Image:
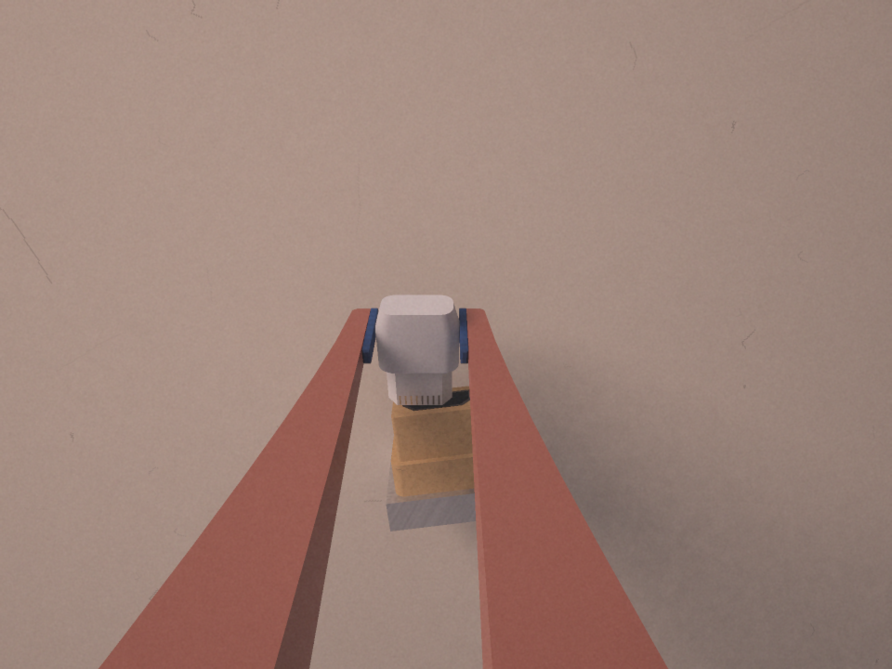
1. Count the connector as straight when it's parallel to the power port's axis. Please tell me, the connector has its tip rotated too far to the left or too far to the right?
Too far to the left.
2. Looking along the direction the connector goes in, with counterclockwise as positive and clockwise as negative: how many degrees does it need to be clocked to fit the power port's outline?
4°
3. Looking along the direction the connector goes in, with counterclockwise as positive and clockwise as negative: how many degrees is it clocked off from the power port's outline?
-4°
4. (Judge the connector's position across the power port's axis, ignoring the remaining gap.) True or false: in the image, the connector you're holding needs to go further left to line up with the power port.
False
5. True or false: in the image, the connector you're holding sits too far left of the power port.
True
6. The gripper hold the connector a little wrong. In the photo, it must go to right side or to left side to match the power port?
Right side
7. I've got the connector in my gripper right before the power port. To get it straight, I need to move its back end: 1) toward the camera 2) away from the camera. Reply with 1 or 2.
2
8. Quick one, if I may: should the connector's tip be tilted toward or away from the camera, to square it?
Toward
